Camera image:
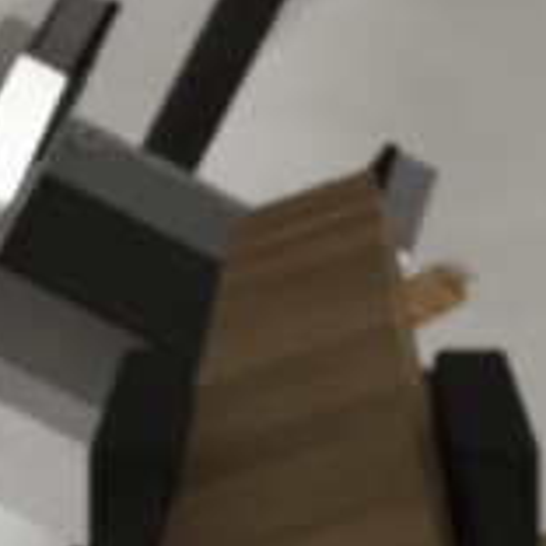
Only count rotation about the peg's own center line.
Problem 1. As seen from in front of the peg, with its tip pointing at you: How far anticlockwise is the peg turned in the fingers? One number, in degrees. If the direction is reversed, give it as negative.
-18.9
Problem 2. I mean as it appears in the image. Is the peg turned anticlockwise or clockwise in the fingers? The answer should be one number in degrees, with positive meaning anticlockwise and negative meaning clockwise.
18.9
